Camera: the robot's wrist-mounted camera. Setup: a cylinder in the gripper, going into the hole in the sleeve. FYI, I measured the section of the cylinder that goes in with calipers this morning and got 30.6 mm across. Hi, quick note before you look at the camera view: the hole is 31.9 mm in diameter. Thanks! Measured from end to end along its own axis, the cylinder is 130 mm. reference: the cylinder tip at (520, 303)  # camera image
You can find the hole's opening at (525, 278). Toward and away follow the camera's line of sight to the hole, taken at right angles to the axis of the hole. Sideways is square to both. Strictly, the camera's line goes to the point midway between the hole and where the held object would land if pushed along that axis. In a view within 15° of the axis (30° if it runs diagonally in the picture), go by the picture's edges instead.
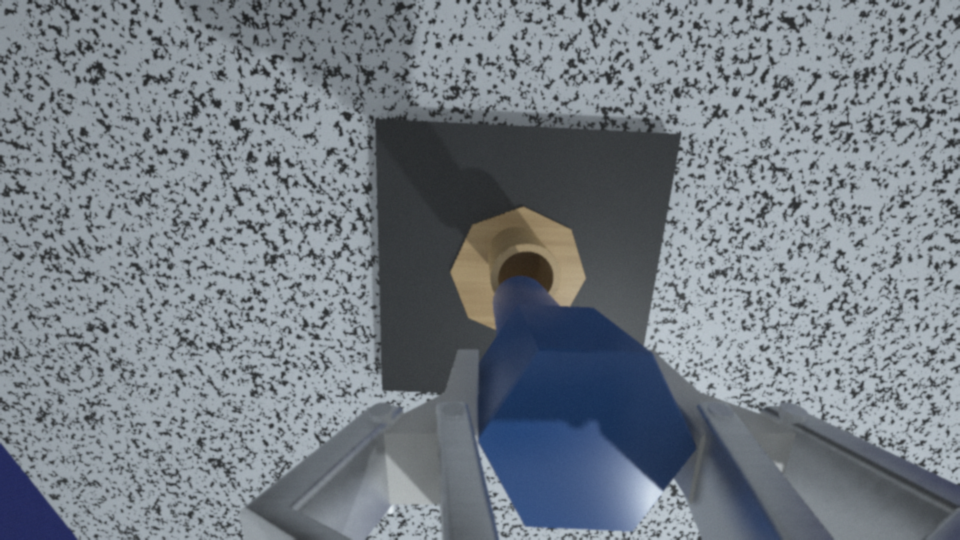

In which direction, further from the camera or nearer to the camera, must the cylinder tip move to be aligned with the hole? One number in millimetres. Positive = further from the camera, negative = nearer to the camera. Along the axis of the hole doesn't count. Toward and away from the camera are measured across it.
-9.4

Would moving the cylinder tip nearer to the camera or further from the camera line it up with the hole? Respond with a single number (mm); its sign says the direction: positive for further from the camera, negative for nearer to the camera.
-9.4

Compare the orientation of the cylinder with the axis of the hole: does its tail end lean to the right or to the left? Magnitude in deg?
Right, 2 deg

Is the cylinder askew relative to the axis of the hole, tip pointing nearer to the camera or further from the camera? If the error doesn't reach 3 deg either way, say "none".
Further

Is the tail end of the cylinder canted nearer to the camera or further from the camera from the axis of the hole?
Nearer

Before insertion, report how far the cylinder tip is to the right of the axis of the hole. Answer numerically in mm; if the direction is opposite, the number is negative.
-7.8

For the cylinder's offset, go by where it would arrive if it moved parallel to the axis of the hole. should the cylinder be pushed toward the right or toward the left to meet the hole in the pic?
toward the right
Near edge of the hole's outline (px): (516, 253)
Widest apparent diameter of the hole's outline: 56 px
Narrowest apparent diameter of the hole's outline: 53 px
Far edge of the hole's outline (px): (534, 302)
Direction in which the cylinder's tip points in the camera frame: [0.00, -0.13, 0.99]
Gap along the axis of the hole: 9.6 mm
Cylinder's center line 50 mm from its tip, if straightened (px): (532, 343)
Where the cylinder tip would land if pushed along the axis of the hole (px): (518, 297)
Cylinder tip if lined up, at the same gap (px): (527, 283)
